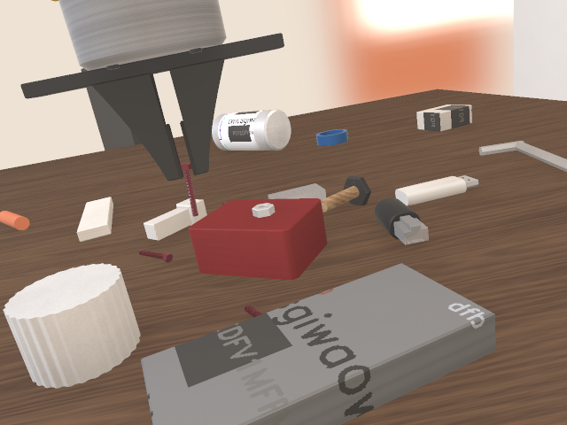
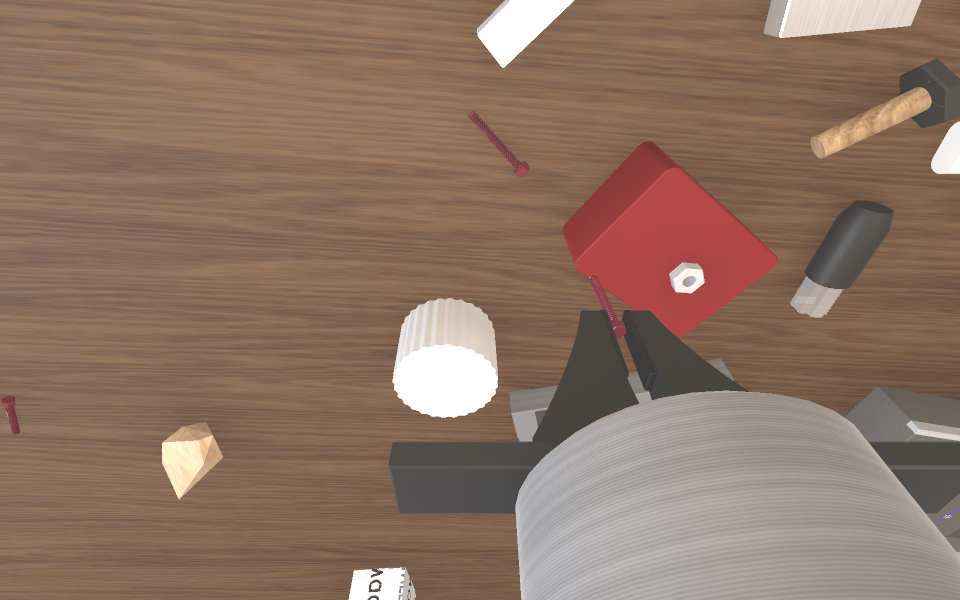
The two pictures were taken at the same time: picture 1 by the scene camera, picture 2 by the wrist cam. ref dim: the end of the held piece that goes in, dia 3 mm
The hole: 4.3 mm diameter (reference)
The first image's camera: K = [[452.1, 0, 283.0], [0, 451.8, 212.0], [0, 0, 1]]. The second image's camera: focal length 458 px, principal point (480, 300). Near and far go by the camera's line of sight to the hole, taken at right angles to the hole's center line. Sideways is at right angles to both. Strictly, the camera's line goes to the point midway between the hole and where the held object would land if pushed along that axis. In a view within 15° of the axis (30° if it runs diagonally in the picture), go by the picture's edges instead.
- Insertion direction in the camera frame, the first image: [0.17, 0.93, 0.32]
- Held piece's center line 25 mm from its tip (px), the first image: (186, 166)
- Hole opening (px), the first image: (262, 206)
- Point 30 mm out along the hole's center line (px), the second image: (731, 342)
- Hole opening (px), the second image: (689, 281)

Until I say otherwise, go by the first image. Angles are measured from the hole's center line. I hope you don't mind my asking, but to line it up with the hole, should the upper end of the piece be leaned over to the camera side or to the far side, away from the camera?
Far side

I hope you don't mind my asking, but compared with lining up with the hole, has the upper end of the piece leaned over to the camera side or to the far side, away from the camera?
Camera side
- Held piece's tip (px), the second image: (593, 278)
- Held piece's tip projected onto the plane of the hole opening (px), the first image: (196, 218)
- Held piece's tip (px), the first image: (195, 215)
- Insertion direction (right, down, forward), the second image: [-0.02, -0.60, 0.80]
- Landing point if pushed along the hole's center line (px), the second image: (592, 275)
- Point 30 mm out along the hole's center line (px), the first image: (251, 146)
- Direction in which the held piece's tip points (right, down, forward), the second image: [-0.07, -0.62, 0.78]
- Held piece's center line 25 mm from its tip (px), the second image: (616, 329)
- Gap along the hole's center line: 2 mm

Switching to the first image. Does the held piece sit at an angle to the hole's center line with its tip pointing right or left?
Left

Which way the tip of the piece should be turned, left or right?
It should be turned to the right.

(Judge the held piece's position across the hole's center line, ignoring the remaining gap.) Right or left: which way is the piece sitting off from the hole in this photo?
left

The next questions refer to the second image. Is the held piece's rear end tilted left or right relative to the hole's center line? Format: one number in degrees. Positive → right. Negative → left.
+1
